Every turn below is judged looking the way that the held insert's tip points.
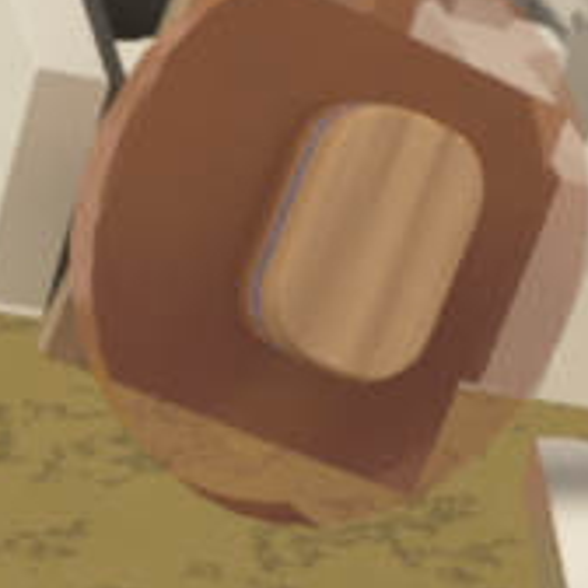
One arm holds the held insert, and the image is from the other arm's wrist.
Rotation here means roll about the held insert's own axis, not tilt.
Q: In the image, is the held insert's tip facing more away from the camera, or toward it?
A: Toward

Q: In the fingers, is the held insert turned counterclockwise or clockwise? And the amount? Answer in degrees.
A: Counterclockwise, 11°
